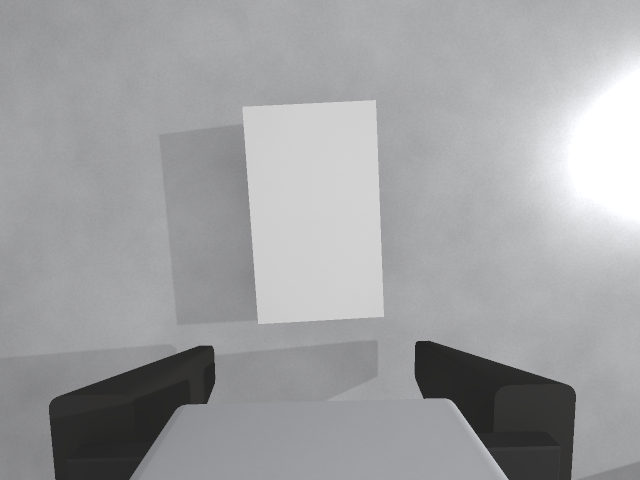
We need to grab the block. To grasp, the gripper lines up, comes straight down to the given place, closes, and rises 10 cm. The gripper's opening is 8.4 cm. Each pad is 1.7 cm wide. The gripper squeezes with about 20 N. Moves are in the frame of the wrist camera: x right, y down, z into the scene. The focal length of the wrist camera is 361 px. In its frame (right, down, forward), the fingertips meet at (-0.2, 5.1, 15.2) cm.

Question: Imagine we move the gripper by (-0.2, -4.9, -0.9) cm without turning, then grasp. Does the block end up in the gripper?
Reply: Yes.
